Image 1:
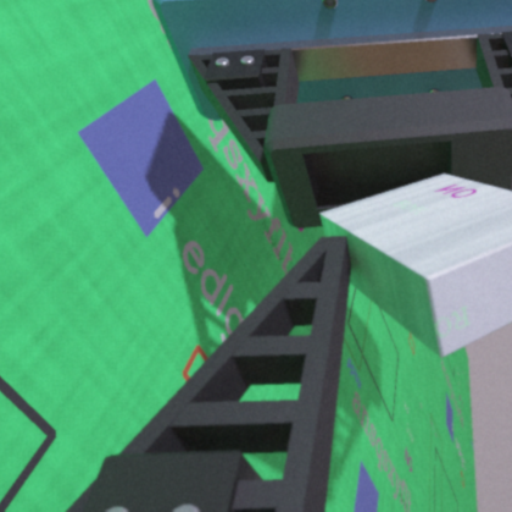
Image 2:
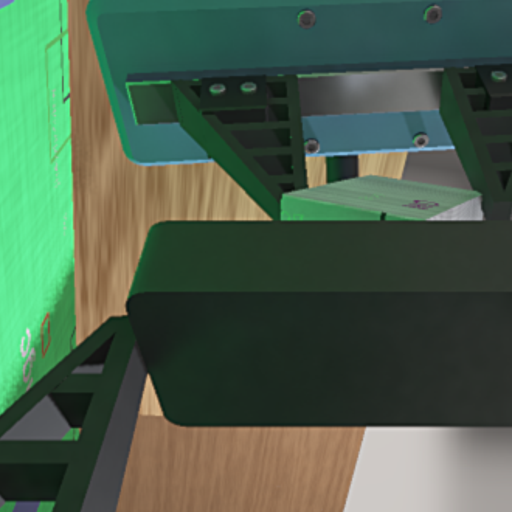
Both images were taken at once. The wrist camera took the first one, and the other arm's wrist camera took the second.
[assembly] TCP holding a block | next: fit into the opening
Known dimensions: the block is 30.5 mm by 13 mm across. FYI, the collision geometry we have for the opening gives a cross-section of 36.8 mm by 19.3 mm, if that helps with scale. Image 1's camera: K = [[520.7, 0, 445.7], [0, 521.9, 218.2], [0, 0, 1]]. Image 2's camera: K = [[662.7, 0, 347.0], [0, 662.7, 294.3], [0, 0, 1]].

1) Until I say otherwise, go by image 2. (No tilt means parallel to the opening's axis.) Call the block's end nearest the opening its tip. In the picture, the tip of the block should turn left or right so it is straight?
right
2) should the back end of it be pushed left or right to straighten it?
left
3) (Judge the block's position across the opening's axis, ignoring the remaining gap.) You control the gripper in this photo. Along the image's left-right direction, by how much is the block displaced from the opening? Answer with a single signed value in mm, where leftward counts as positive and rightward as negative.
-1.7 mm
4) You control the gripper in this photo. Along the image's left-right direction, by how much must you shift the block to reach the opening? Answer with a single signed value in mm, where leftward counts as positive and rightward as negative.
+1.7 mm
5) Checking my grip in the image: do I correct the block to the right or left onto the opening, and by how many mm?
Left, 1.7 mm
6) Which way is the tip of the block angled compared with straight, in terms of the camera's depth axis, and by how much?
Toward the camera, 30°
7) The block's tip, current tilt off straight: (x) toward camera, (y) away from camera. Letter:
x
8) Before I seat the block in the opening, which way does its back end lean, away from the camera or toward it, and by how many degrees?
Away from the camera, by 30 degrees.
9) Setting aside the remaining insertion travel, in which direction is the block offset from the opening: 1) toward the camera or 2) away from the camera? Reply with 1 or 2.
2
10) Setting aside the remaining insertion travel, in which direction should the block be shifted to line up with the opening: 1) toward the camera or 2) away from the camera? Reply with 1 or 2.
1
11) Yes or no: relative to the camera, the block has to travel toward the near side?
Yes
